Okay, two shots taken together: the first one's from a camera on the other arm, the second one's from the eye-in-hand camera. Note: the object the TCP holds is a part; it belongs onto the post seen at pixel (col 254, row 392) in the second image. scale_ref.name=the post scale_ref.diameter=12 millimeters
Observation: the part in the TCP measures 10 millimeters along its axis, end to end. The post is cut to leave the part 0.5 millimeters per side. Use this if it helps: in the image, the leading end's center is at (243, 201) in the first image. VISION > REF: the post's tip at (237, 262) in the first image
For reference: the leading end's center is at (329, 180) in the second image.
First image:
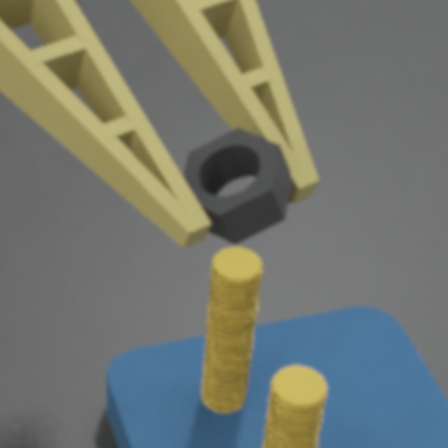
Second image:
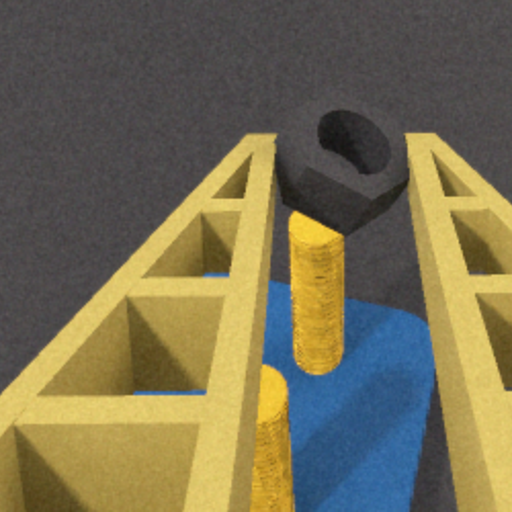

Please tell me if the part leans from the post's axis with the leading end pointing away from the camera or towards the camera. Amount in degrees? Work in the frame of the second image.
5° away

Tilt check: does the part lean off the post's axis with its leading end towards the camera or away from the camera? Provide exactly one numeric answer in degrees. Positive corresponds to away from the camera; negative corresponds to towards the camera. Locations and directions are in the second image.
5

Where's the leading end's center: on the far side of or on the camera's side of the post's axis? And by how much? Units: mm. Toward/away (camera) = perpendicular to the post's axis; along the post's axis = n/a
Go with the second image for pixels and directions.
15.3 mm to the far side

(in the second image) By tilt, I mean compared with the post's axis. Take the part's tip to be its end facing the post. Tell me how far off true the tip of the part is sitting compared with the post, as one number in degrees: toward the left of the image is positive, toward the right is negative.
23°

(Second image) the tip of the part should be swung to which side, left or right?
right

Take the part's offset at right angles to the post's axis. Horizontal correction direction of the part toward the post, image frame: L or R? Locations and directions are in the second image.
L

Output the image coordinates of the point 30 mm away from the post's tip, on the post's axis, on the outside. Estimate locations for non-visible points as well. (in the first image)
(247, 161)

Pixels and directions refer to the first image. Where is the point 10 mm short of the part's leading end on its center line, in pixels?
(229, 171)

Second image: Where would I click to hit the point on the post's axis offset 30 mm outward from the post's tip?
(244, 283)

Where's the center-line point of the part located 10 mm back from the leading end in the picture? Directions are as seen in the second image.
(354, 142)

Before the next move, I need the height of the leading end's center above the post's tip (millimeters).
35.7

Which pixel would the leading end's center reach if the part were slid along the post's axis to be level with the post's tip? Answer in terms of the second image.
(329, 312)

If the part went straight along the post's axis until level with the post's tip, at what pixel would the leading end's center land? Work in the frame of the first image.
(230, 325)

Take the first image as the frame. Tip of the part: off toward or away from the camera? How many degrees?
Away, 13°

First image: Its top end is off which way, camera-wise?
Toward the camera.
